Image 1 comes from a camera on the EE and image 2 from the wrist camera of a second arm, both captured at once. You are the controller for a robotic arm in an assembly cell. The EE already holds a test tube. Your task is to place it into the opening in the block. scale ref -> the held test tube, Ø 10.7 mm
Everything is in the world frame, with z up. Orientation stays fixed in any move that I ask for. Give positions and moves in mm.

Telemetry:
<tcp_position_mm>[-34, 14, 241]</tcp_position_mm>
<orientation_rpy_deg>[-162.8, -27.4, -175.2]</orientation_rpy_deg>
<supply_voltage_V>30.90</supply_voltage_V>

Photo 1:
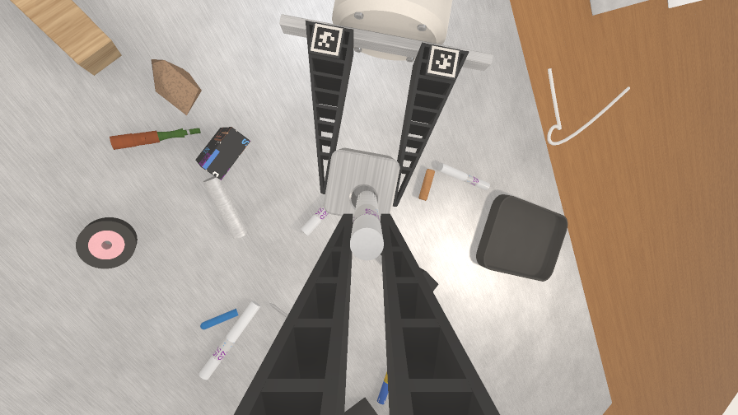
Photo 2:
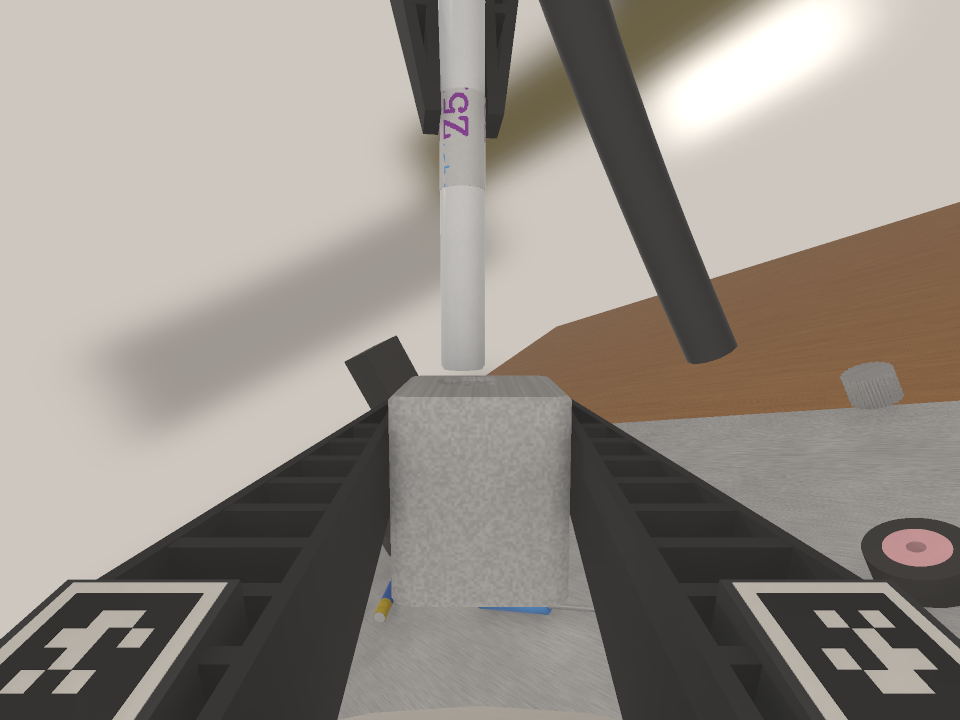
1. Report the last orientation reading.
[-162.8, -27.4, -175.2]
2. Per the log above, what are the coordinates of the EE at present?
[-34, 14, 241]
